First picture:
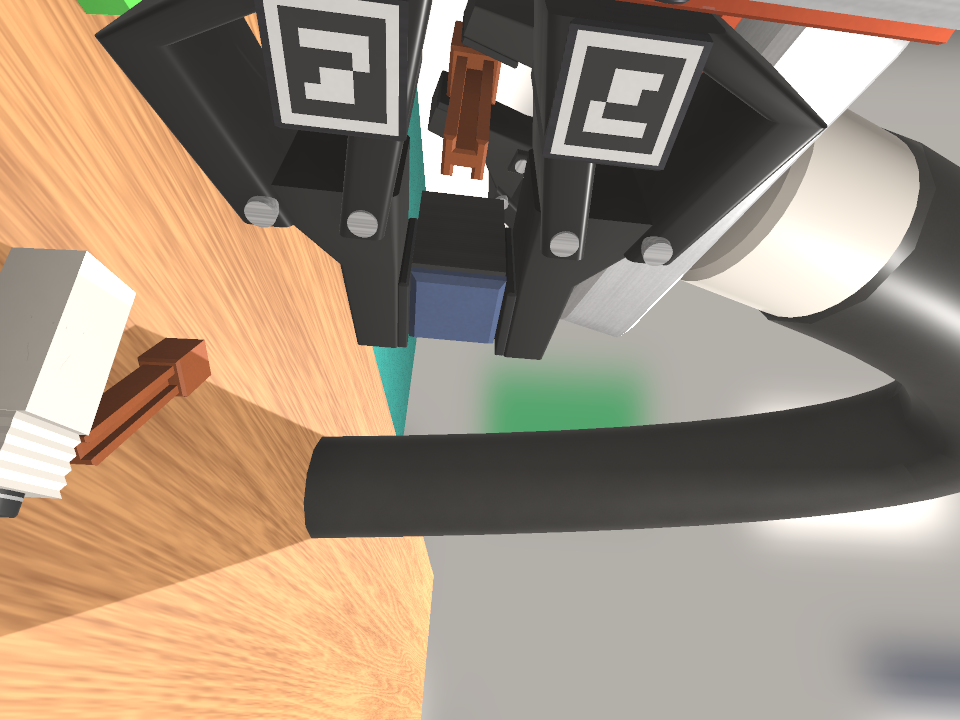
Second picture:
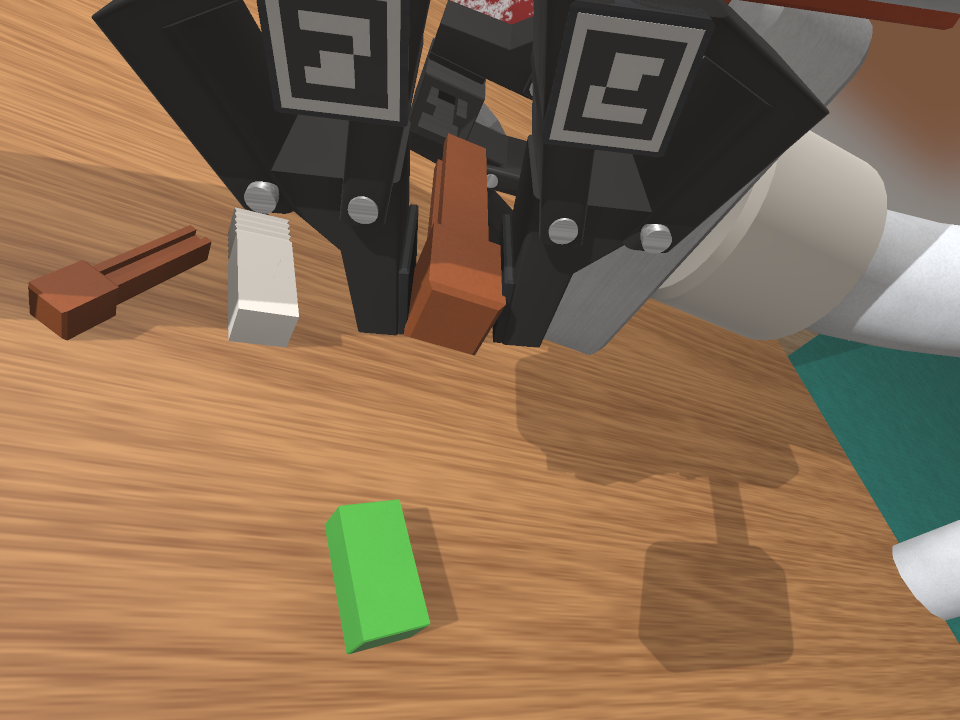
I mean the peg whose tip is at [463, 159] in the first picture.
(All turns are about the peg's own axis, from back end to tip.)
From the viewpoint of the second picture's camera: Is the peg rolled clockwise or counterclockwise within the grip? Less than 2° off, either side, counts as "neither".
Clockwise
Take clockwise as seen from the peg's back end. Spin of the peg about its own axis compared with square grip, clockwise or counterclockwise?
Clockwise
